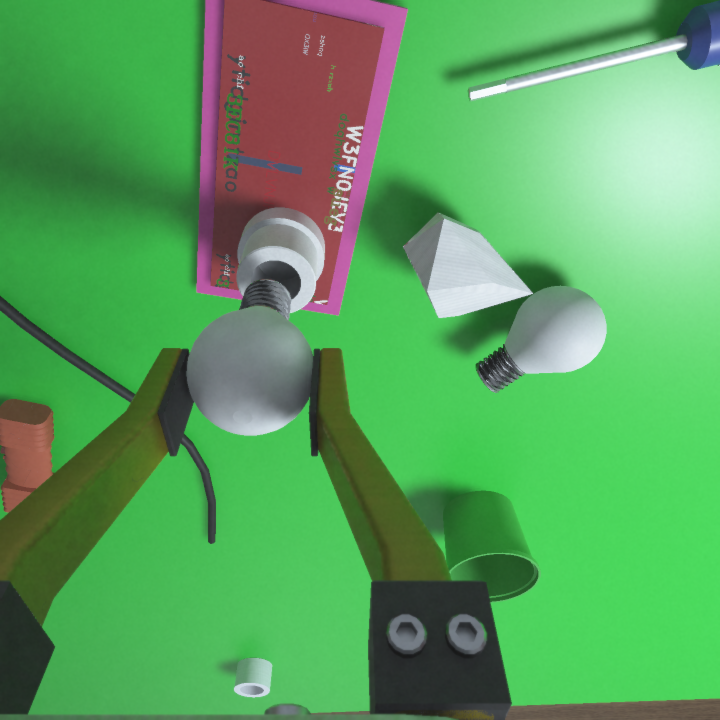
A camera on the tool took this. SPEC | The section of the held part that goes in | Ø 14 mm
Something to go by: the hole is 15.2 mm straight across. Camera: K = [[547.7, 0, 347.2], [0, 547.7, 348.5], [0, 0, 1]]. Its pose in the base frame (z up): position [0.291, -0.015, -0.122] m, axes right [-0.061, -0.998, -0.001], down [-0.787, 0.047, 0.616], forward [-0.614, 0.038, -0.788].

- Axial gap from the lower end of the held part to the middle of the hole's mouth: 10.6 mm

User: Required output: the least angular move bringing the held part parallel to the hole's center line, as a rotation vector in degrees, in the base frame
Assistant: [0, 1, 0]
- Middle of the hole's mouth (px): [276, 282]
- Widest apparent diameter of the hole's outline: 51 px
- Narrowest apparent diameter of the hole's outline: 42 px
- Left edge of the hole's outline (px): [251, 276]
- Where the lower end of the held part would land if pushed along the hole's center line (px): [271, 279]

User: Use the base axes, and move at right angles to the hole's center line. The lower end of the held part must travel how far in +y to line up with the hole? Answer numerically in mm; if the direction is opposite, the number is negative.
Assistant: -1.2
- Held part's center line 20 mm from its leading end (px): [258, 341]
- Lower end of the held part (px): [267, 298]

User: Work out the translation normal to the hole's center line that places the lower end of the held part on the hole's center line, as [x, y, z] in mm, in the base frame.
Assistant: [-1.2, -1.2, 0.0]
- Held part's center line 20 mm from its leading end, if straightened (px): [258, 340]

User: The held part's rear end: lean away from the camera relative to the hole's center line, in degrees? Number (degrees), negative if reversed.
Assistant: 1

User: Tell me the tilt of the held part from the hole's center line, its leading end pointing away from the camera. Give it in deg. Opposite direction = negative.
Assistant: -1

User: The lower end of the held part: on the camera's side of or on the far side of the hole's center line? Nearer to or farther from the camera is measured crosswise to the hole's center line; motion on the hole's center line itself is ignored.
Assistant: Camera's side

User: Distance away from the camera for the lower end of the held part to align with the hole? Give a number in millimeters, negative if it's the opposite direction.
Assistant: 0.7
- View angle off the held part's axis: 35°
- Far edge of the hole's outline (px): [271, 302]

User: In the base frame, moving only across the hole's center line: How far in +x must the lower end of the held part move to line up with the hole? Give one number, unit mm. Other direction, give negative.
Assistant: -1.2
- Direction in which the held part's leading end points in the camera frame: [0.00, -0.63, 0.78]

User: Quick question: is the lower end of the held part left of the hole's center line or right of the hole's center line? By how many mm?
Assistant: 1.5 mm left

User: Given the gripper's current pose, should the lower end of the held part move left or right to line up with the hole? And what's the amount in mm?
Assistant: 1.5 mm right
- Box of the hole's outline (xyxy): [251, 260, 301, 303]

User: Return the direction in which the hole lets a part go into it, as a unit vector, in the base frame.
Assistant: [0.00, 0.00, -1.00]
